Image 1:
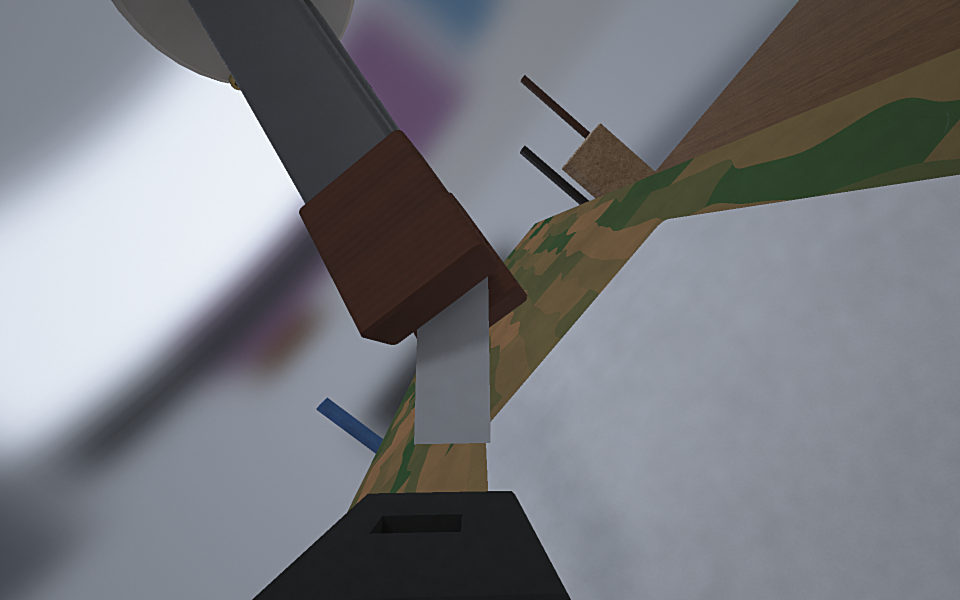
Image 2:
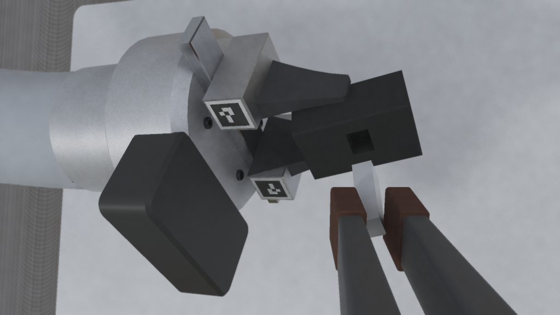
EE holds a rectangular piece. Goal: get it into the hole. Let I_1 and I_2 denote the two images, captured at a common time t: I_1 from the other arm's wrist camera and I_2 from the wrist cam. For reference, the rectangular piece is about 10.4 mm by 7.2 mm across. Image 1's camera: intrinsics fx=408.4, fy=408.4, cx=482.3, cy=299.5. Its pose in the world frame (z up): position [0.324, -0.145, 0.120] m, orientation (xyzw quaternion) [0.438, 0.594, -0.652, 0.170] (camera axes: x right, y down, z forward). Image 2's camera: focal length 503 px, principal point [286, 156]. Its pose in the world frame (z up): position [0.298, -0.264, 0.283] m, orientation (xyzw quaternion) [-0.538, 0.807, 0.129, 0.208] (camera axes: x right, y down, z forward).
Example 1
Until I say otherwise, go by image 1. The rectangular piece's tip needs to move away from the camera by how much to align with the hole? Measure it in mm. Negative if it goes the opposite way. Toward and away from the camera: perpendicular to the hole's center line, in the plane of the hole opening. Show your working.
Image 1: tip at [452, 441], hole at [419, 523]
Image 2: tip at [365, 171], hole at [360, 142]
Let g be the gap along the axis, d the offset away from image 1's camera, and s the offset to the right in image 1
s ≈ 4.5 mm
In image 1 it looks 10.2 mm out along the axis: 0.97 g + 0.25 d - 0.01 s = 10.2
In image 2 it looks 0.5 mm across the axis (right is positive): 0.97 d + 0.23 s = 0.5
Solving: g = 10.7 mm, d = -0.6 mm
So: +0.6
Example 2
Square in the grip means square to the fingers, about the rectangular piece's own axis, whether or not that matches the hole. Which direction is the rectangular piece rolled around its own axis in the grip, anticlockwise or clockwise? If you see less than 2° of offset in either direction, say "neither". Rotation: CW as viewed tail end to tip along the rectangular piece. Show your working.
Across its tip, its midline runs from [416, 441] to [488, 440]
Square in the fingers, that would run from [420, 440] to [486, 441]
So it's rolled about 22° anticlockwise
So: Anticlockwise
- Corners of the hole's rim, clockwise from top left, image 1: [382, 515], [461, 514], [461, 531], [369, 533]
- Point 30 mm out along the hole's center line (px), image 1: [424, 310]
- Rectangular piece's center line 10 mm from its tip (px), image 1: [453, 370]
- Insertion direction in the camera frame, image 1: [0.01, 0.97, -0.24]
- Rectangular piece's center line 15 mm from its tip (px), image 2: [369, 203]
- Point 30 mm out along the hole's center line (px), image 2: [368, 206]
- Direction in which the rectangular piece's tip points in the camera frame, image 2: [0.01, -0.73, 0.68]
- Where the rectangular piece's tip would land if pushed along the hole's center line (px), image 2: [362, 150]
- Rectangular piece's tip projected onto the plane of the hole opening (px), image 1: [452, 523]
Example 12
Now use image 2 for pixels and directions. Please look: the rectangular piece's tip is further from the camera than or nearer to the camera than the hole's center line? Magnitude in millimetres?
4.5 mm further
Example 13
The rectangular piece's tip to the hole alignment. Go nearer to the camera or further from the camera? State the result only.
Nearer
